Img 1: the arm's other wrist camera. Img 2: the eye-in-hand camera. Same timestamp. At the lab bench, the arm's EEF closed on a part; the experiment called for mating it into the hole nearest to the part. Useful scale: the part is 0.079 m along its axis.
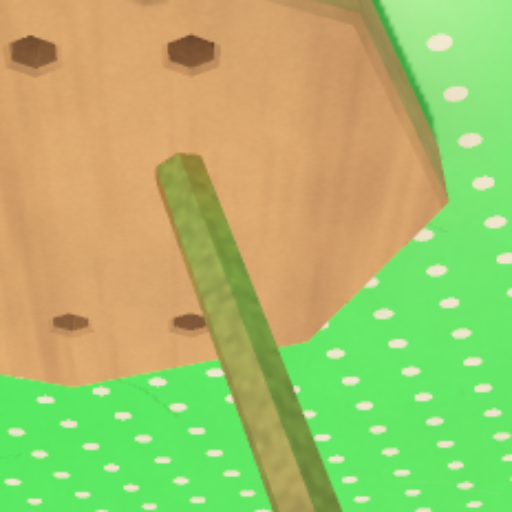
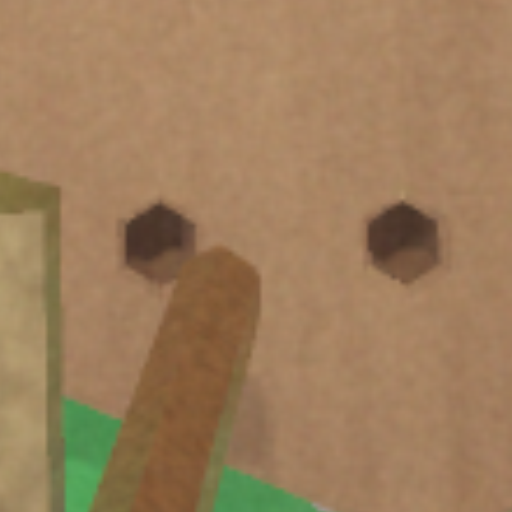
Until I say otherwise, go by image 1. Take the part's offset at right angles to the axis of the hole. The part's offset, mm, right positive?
-1.6 mm
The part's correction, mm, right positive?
1.6 mm
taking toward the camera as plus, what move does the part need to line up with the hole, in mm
+1.4 mm
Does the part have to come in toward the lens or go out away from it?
in
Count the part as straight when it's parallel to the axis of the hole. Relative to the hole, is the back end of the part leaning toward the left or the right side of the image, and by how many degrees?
Toward the right side, 18 degrees
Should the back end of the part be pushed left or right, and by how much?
Left, 18°
